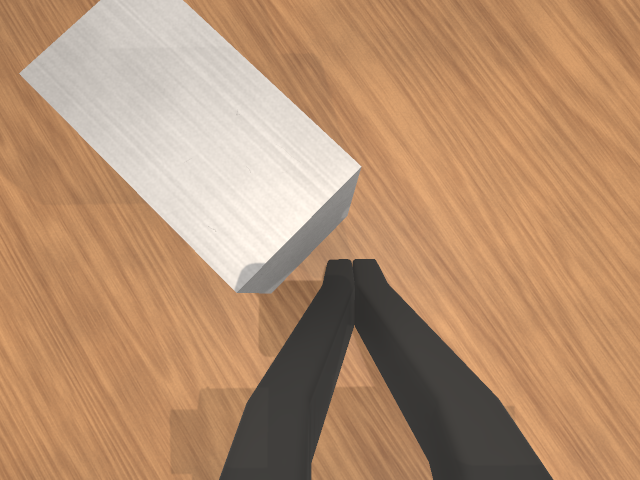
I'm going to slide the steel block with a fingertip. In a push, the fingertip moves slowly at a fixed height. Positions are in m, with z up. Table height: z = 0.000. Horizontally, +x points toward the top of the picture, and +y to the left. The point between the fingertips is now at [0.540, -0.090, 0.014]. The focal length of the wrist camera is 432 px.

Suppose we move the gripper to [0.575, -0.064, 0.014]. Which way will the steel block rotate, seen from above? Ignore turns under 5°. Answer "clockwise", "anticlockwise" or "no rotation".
anticlockwise

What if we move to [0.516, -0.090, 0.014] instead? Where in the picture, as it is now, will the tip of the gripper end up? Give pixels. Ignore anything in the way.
[352, 349]
